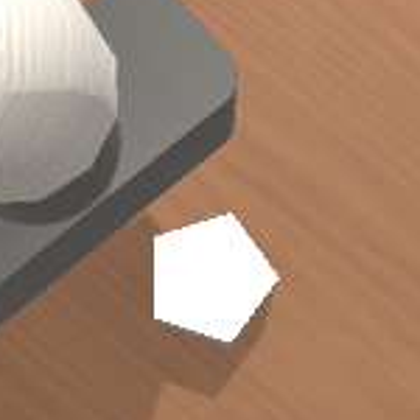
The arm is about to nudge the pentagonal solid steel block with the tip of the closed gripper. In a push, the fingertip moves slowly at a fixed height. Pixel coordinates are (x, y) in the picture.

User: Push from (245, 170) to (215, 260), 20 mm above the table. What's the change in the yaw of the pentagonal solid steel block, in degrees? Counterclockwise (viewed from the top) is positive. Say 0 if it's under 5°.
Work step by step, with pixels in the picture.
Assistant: In the picture, it goes mostly down.
The center of mass is at (210, 280).
The push's line passes through the center of mass.
Pushing down, through the center of mass, slides it with almost no turn.
Answer: 0
